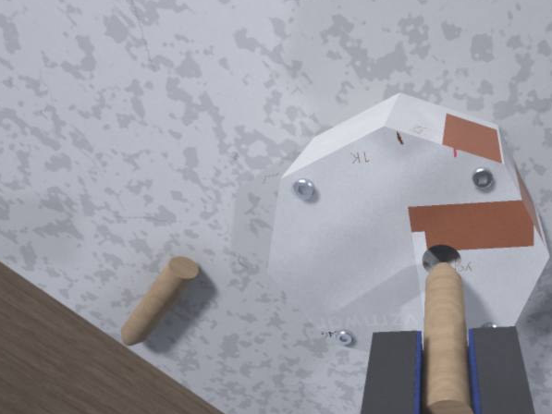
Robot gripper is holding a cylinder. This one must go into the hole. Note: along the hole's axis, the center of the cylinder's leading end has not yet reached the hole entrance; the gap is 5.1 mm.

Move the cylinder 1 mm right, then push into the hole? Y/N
No. That move goes the wrong way. Swing the cylinder's tail end 3° left, pivoting on its tip. Shift the cylinder 1 mm left. Then guide it straight in.
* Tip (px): (443, 270)
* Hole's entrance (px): (441, 261)
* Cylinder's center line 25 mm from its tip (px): (444, 317)
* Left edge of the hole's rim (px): (422, 259)
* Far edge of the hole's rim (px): (440, 277)
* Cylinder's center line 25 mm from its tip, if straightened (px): (440, 317)
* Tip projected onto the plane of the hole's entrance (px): (444, 261)
